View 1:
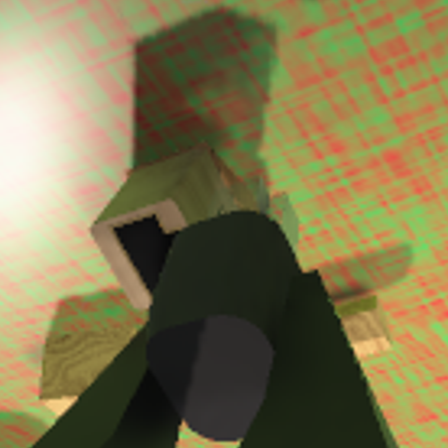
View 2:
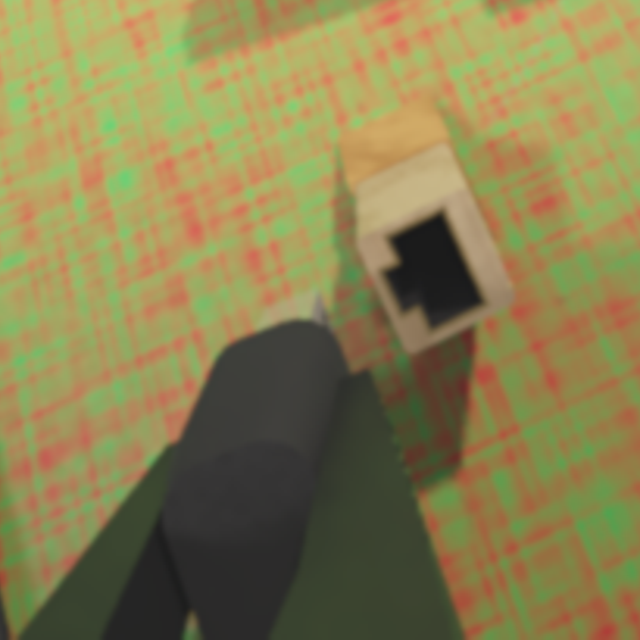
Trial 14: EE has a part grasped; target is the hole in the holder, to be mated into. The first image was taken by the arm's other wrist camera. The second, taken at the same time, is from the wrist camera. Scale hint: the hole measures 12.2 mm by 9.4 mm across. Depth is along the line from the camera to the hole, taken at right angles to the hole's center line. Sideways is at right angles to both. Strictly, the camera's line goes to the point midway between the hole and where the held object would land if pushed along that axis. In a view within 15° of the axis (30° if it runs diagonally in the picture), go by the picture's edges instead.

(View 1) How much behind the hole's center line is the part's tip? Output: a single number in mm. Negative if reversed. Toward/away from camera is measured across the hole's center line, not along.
-13.5
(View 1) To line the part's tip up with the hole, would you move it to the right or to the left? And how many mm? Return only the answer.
10.2 mm left
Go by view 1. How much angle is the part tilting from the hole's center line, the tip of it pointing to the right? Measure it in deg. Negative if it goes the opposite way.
-4.6
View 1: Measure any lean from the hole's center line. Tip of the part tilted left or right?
Left
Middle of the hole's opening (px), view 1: [153, 257]
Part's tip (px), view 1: [254, 218]
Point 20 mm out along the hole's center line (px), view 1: [110, 331]
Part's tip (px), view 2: [309, 345]
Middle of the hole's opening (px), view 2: [436, 270]
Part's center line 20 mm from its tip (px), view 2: [285, 440]
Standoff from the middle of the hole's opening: 0.6 mm
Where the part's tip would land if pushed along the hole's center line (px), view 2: [309, 342]
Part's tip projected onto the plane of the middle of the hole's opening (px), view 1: [255, 216]
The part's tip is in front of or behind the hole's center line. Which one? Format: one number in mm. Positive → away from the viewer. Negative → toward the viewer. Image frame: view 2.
6.8
